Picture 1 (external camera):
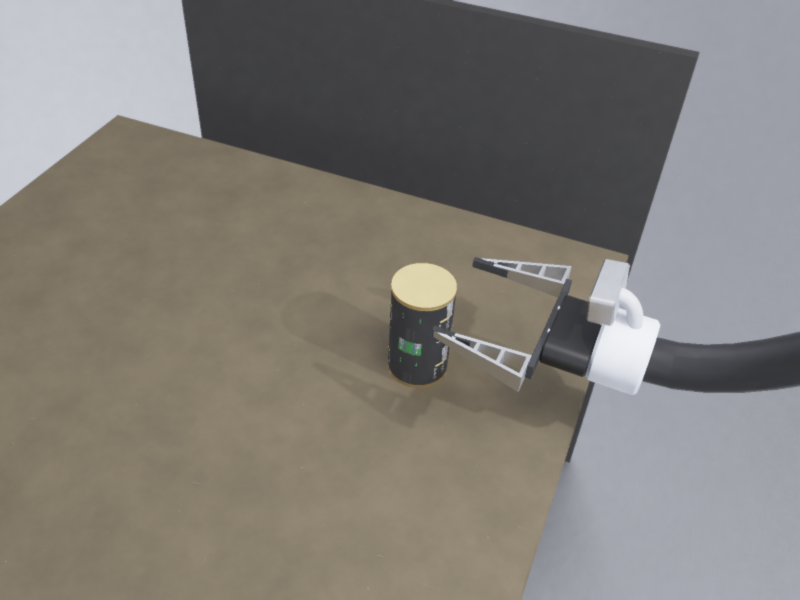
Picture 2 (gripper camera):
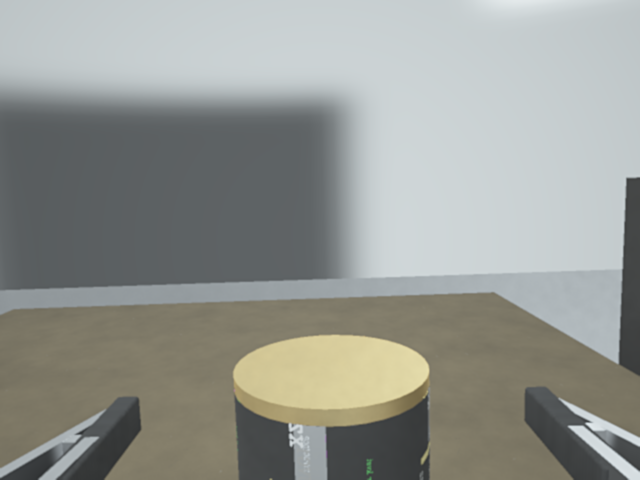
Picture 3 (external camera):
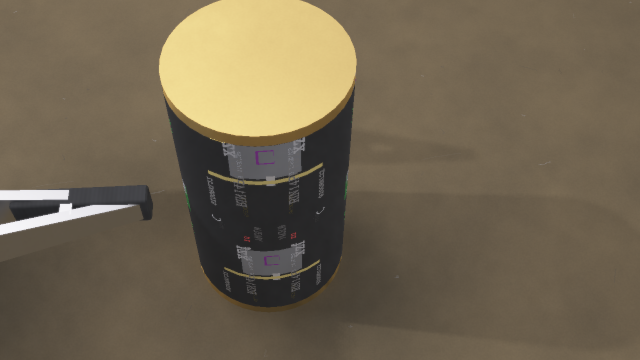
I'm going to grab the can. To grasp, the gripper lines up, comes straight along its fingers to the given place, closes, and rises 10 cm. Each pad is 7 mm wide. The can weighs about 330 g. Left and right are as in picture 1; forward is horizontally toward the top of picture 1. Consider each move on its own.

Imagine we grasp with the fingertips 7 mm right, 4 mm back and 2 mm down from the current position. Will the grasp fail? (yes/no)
yes

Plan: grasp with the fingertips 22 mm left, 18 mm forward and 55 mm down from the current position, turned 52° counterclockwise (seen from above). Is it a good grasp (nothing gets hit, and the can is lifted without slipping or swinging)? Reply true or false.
true

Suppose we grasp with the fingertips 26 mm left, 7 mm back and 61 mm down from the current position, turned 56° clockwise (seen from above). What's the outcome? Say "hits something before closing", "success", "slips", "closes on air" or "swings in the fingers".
slips
